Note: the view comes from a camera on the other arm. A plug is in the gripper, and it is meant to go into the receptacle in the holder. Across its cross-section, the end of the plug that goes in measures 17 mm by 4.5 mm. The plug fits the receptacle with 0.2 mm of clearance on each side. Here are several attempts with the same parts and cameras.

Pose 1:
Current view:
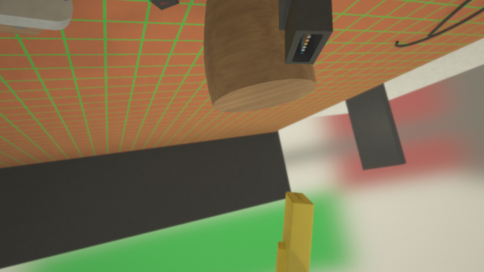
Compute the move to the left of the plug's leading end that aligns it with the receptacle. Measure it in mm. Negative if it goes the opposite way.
-3

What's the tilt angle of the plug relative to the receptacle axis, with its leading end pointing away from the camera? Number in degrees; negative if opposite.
-3

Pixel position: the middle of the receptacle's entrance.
(306, 49)

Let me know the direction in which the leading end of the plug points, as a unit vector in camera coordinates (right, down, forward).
[0.09, -0.99, 0.11]

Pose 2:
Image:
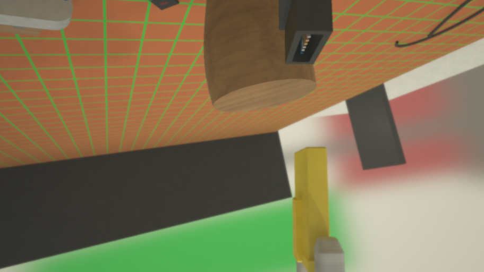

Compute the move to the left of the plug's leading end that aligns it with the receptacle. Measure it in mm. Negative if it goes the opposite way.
0

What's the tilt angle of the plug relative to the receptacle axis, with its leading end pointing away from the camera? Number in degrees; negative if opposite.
0

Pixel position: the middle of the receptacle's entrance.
(306, 49)

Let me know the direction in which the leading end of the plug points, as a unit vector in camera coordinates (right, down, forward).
[0.00, -0.98, 0.18]

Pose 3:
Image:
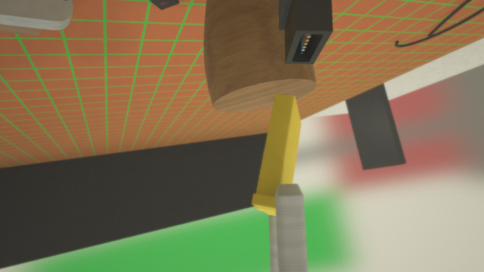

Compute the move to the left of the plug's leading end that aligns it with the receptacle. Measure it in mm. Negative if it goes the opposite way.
-4

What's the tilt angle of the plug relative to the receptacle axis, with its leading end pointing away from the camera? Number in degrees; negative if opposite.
12

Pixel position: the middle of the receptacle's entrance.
(306, 49)

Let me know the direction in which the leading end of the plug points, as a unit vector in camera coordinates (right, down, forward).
[0.19, -0.92, 0.35]

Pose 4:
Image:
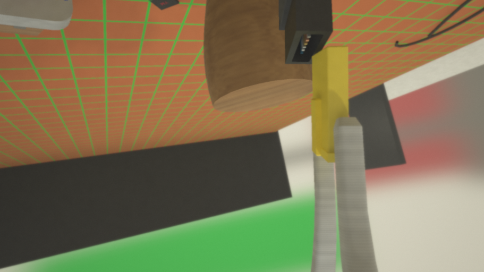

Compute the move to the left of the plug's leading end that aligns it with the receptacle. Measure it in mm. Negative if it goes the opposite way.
5

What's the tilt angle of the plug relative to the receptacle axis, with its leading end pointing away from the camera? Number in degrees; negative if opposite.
-15

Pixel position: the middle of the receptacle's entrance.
(306, 49)

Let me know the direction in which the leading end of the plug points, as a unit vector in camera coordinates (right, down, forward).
[-0.03, -1.00, -0.09]

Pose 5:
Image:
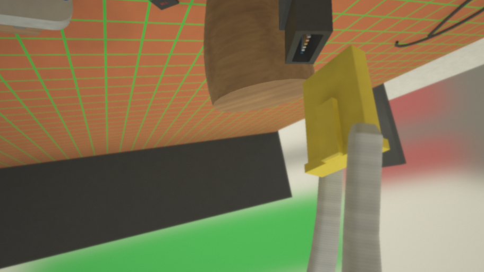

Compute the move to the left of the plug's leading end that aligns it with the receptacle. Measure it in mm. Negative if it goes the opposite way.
6

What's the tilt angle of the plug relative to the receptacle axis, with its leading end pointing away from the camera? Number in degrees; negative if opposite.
19

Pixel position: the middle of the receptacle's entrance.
(306, 49)

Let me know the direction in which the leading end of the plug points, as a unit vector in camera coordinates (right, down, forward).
[0.02, -0.87, 0.50]

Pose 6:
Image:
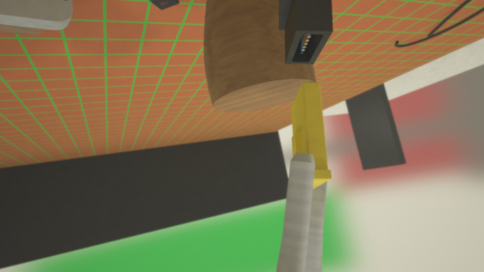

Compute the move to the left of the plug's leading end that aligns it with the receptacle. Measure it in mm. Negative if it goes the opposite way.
-1

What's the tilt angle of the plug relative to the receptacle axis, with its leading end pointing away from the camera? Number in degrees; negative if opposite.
10

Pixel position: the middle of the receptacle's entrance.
(306, 49)

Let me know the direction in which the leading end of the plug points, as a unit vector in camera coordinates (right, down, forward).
[-0.01, -0.94, 0.34]

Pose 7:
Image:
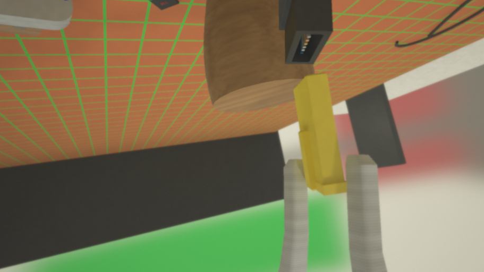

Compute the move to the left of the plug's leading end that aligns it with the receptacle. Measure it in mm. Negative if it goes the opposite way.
0

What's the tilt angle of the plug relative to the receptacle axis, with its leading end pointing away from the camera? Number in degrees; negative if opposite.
-8

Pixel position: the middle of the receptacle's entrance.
(306, 49)

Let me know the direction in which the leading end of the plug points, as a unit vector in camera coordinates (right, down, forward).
[-0.15, -0.99, 0.07]
